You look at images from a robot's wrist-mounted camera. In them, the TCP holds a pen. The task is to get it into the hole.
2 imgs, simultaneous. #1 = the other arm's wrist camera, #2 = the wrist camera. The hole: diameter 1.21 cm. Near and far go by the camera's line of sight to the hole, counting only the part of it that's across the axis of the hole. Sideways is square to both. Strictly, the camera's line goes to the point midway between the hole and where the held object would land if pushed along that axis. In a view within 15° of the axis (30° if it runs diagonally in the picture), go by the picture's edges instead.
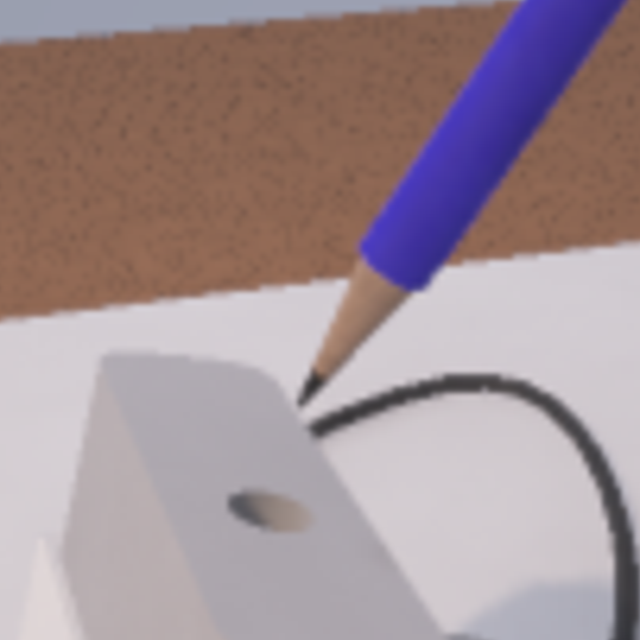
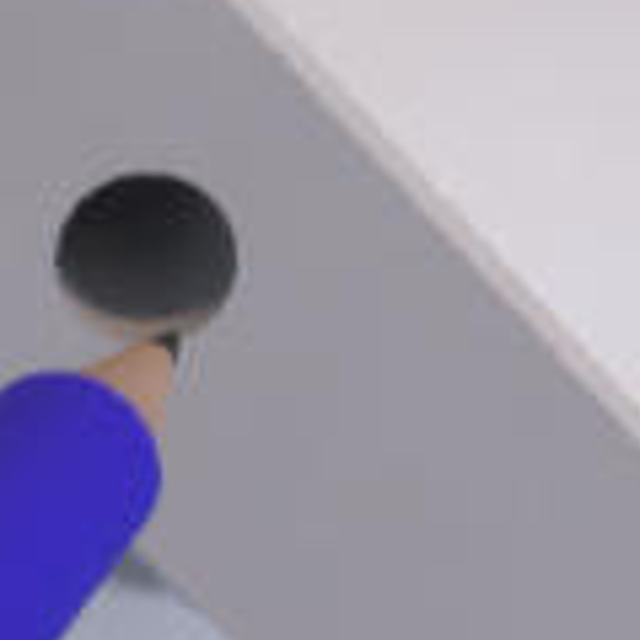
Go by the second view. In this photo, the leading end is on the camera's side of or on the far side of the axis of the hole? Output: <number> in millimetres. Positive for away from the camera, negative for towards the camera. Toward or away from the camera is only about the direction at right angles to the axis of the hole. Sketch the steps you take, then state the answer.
The second view: leading end at (173, 338), hole at (146, 259)
The first view: leading end at (299, 405), hole at (271, 511)
Let g be the gap along the axis, d the offset away from the second view's camera, and s the offset to the right in the second view
s ≈ -0.4 mm
In the second view it looks 5.1 mm out along the axis: 0.29 g + 0.96 d = 5.1
In the first view it looks 14.3 mm out along the axis: 0.92 g + 0.4 d = 14.3
Solving: g = 15.2 mm, d = 0.7 mm
Final answer: +0.7

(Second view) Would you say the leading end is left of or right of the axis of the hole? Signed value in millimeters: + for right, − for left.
-0.4

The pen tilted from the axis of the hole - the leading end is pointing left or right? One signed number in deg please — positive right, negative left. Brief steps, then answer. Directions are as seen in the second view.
Leading end at (173, 338)
30 mm back along its center line: (30, 503)
If it were straight, that would be at (246, 516)
The difference has a component of 195.2 px left
At about 19.95 px/mm, that's 195.2 / 19.95 = 9.8 mm
Its back end leans asin(9.8 / 30) = 19° that way, so its leading end points right
Final answer: +19
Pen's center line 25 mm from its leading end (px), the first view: (398, 259)
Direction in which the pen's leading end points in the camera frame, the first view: [-0.52, 0.79, 0.33]
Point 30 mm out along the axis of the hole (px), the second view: (206, 403)
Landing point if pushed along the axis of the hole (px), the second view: (144, 271)
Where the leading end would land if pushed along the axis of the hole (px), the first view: (275, 509)
